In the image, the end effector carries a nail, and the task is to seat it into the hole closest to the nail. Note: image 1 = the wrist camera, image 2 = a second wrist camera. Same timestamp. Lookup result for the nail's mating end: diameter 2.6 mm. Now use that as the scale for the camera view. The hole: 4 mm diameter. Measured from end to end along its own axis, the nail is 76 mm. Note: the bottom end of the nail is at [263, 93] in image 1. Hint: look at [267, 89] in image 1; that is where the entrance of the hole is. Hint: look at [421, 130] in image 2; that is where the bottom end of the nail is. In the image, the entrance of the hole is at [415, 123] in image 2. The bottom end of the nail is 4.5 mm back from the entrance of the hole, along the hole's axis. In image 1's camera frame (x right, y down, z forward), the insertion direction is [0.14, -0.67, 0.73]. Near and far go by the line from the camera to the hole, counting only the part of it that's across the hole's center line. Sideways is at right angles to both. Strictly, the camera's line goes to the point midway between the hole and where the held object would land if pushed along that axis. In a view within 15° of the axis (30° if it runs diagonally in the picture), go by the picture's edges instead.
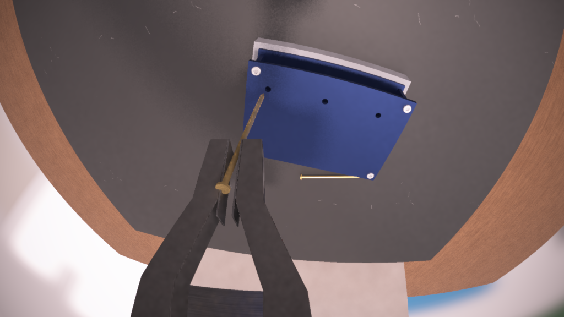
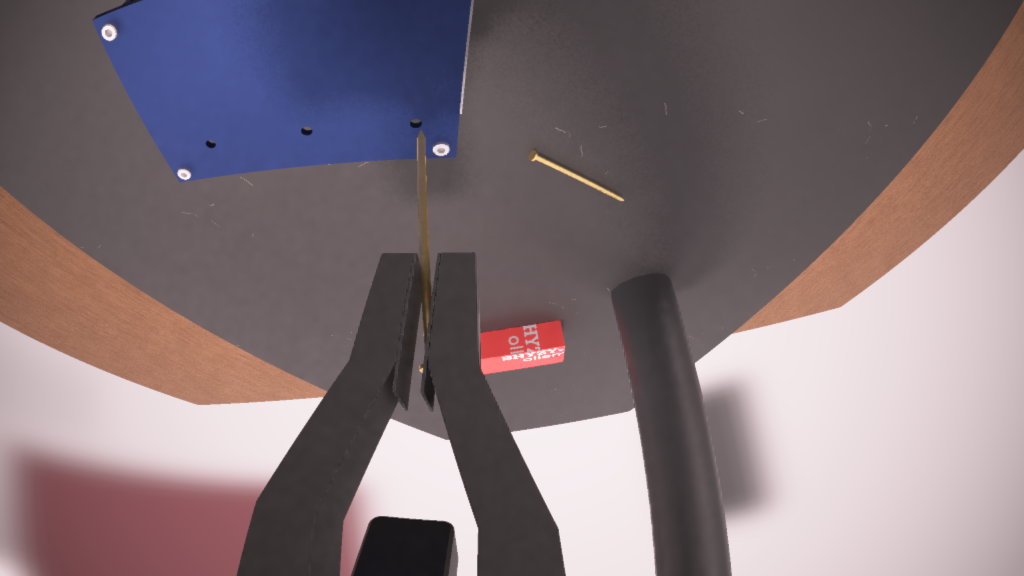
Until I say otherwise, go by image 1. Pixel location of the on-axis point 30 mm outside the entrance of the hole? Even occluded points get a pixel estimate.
[257, 114]
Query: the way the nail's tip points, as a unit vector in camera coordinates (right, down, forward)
[0.14, -0.67, 0.73]
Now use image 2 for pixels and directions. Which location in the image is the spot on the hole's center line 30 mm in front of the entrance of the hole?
[416, 194]
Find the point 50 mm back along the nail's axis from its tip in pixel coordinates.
[425, 269]
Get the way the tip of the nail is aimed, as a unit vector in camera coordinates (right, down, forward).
[-0.14, -0.90, 0.42]
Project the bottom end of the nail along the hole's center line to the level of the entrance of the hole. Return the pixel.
[421, 120]
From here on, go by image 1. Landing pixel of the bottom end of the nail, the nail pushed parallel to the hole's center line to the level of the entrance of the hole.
[265, 90]
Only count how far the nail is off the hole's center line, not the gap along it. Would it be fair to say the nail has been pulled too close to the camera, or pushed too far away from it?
pushed
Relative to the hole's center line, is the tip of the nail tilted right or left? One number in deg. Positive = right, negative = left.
0
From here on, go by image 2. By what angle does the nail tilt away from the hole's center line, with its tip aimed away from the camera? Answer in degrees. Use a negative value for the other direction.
0
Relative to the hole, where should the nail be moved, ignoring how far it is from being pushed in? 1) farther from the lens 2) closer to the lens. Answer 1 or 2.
1
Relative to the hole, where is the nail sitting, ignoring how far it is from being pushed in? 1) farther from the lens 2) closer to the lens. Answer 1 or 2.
2
